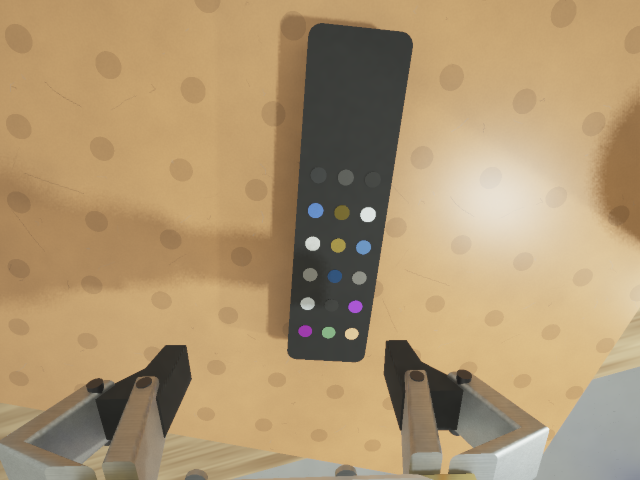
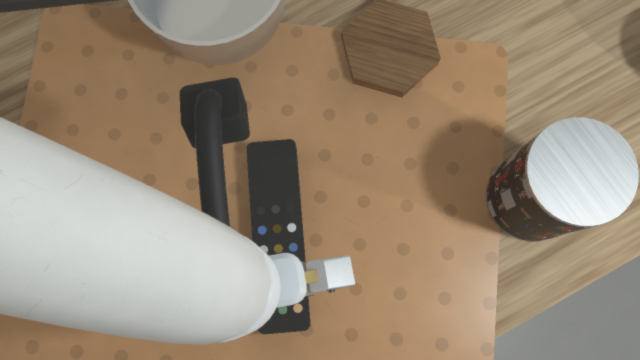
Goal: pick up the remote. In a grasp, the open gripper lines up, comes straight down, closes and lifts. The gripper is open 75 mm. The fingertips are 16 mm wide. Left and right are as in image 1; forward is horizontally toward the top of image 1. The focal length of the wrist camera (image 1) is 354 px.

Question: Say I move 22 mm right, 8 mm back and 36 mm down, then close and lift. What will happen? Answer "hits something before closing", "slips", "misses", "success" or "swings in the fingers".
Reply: misses

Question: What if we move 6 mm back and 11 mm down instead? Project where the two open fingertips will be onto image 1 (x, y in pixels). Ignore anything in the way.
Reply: (199, 356) and (378, 352)

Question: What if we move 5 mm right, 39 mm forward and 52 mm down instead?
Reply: (223, 225) and (377, 223)

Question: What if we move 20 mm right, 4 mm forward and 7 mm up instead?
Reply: (238, 365) and (443, 360)
